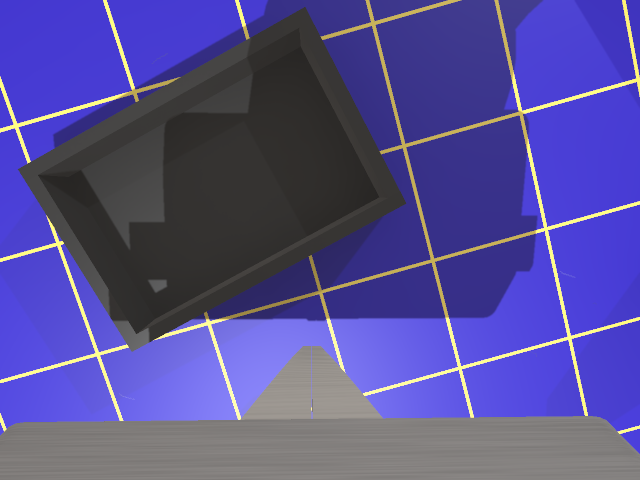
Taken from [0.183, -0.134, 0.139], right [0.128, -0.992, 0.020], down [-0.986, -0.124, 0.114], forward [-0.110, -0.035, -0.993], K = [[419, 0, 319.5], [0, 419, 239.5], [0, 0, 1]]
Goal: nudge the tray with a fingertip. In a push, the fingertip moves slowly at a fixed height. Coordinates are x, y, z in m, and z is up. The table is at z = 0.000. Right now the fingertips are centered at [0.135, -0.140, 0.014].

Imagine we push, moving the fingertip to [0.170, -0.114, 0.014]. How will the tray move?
It slides along with almost no turn.

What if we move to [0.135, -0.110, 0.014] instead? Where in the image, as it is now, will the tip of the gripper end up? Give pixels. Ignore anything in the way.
[215, 340]
